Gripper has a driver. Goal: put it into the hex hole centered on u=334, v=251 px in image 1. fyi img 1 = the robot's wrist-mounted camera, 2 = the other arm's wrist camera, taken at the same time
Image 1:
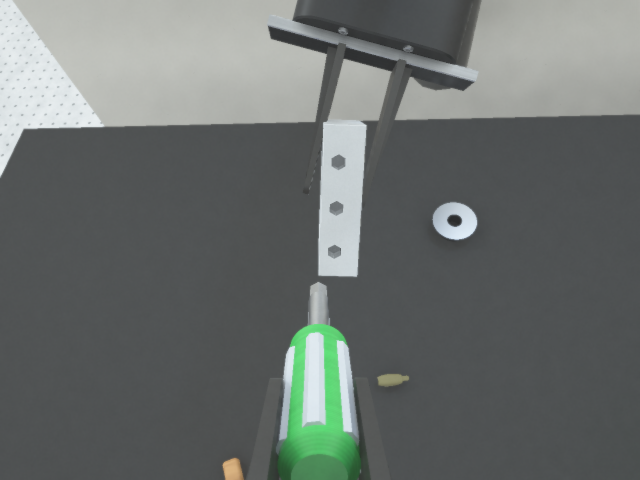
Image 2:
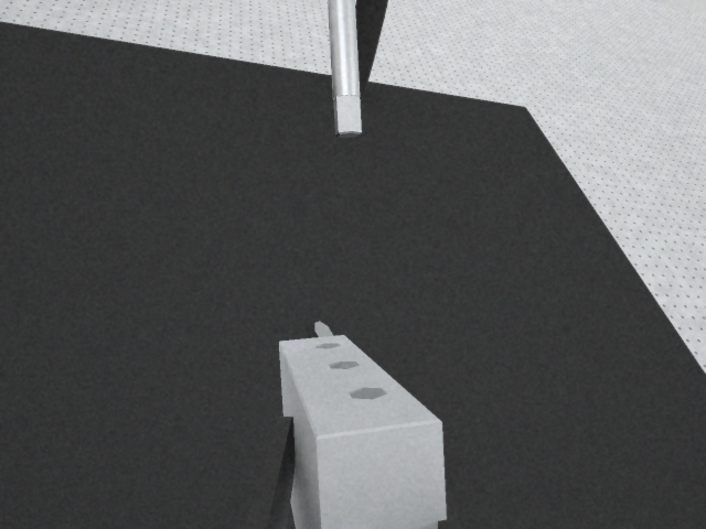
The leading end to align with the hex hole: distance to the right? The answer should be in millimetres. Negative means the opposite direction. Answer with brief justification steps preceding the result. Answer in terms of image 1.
Leading end at (318,290), hex hole at (334,251)
Gap along the axis ≈ 58.3 mm
Pushed straight in, it lands at (318,245)
Its miss has a component of 15.8 px to the left
Scale that way ≈ 1.91 px/mm
Offset = 15.8 / 1.91 = 8.3 mm
Answer: 8.3
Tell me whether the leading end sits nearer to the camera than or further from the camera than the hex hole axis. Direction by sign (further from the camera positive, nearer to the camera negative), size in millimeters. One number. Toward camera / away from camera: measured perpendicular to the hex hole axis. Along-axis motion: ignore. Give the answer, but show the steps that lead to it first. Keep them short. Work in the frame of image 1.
Image 1: leading end at (318,290), hex hole at (334,251)
Image 2: leading end at (348,135), hex hole at (327,345)
Let g be the gap along the axis, d the offset away from image 1's camera, and s the offset to the right in image 1
s ≈ -8.3 mm
In image 1 it looks 14.6 mm out along the axis: 0.33 g + 0.94 d + 0.05 s = 14.6
In image 2 it looks 56.6 mm out along the axis: 0.98 g + 0.2 d - 0.05 s = 56.6
Solving: g = 58.2 mm, d = -4.5 mm
Answer: -4.5
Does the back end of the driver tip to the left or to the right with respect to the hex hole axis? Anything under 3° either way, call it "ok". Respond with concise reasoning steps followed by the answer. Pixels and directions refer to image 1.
Leading end at (318,290)
50 mm back along its center line: (318,357)
If it were straight, that would be at (318,357)
The difference has a component of 0.0 px to the left
At about 3.33 px/mm, that's 0.0 / 3.33 = 0.0 mm
Its back end leans asin(0.0 / 50) = 0° that way
Answer: ok
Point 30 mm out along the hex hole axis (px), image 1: (336,272)
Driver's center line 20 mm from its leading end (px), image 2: (344,61)
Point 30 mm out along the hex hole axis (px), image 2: (321,240)
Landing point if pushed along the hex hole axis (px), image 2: (359,345)
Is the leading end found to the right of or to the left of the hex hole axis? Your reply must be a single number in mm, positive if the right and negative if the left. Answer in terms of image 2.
9.2
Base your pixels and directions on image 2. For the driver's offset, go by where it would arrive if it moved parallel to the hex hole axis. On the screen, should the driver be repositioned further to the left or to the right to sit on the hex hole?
It should be repositioned further to the left.
